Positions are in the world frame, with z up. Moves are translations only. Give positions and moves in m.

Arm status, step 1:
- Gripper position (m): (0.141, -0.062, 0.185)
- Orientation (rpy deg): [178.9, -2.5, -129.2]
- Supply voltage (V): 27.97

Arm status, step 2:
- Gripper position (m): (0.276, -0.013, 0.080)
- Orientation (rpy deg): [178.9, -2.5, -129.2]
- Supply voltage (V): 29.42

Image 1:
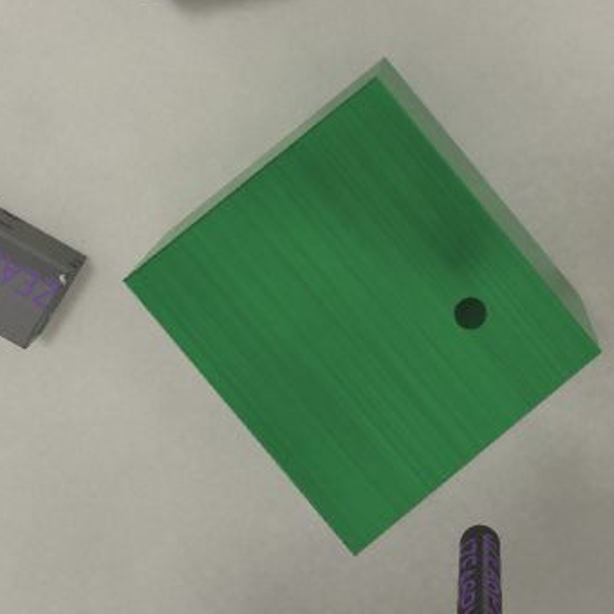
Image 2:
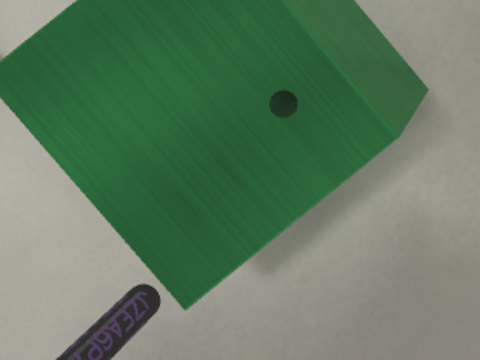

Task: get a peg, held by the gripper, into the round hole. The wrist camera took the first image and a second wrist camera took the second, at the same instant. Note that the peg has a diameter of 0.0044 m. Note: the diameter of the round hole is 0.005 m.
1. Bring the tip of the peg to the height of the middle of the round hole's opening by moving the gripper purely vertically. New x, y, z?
(0.276, -0.013, 0.037)
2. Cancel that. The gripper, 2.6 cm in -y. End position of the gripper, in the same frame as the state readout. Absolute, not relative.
(0.276, -0.039, 0.080)
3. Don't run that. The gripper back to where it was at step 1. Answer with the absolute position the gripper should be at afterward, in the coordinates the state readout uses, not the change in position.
(0.141, -0.062, 0.185)
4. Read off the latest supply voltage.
29.42 V
